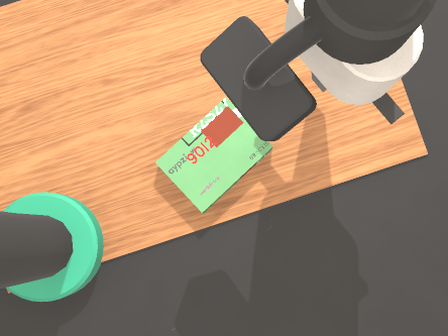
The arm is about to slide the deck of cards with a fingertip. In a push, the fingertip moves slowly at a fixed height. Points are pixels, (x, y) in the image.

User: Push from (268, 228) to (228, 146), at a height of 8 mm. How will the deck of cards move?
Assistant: It slides, and turns counterclockwise by about 25° (seen from above).
